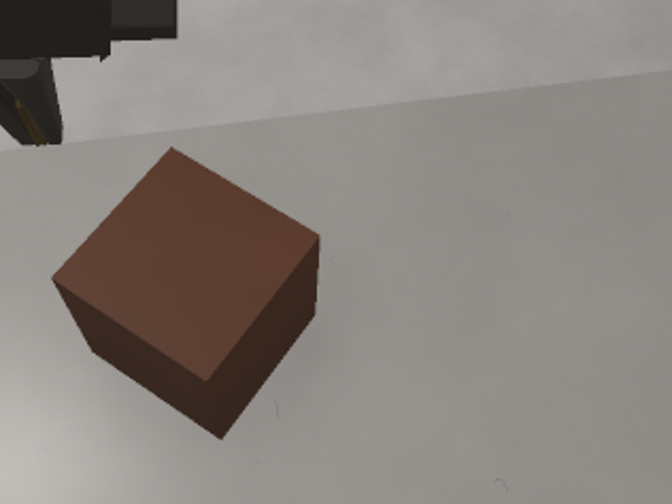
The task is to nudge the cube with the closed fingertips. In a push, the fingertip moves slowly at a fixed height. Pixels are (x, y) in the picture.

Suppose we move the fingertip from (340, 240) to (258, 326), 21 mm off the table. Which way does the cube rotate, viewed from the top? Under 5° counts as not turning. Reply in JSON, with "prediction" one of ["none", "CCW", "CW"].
{"prediction": "CW"}
